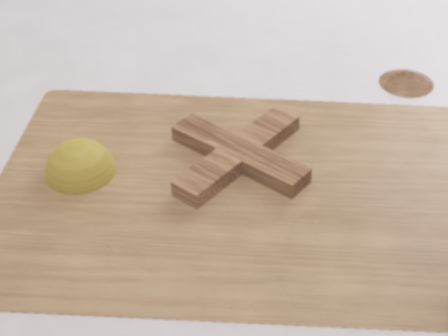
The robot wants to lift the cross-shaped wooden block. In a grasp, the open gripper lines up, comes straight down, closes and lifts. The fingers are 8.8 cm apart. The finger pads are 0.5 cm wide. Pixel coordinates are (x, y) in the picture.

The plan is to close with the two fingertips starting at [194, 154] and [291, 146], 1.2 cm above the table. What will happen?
It's held firmly, and lifts cleanly.
